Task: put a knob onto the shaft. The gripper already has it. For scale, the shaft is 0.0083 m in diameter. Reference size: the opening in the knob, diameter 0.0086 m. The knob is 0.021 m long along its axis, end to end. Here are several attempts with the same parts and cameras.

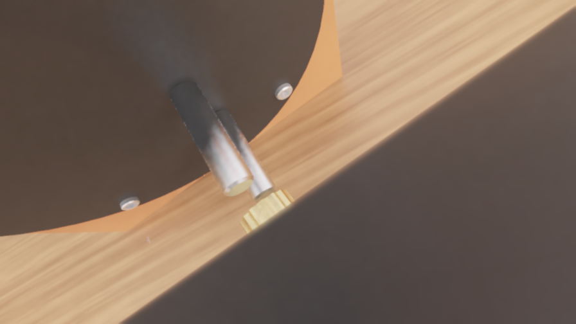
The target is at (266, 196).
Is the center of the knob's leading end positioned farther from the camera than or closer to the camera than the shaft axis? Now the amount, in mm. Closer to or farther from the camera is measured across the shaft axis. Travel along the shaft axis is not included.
Farther, 1 mm
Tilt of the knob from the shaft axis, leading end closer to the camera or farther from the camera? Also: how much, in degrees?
Farther, 1.2°

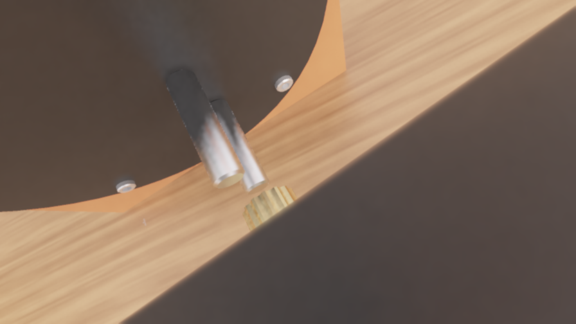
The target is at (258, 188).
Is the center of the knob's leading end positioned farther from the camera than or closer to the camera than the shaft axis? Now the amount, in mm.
Farther, 3 mm
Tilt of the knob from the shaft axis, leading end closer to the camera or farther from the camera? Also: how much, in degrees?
Farther, 14.3°

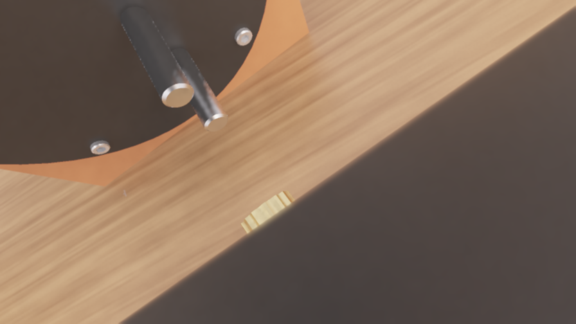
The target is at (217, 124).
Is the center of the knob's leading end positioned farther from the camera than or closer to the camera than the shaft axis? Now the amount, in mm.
Farther, 4 mm
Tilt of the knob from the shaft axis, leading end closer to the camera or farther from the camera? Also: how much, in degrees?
Closer, 5.7°

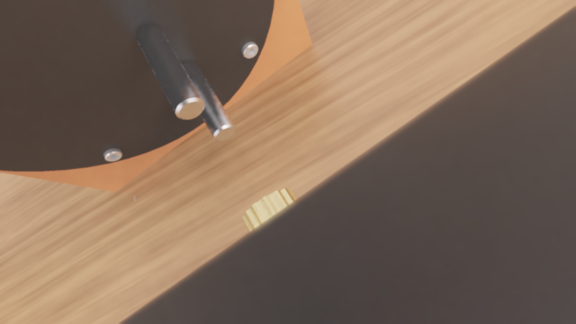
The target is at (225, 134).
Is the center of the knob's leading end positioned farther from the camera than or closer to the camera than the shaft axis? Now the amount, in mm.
0 mm
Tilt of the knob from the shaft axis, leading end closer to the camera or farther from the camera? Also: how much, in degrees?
0.0°

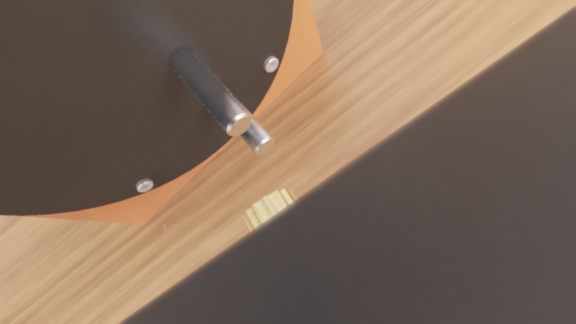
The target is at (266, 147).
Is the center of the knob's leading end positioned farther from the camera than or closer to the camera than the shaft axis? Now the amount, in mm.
Closer, 3 mm
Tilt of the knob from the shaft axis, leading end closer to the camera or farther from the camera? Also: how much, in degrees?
Closer, 1.8°
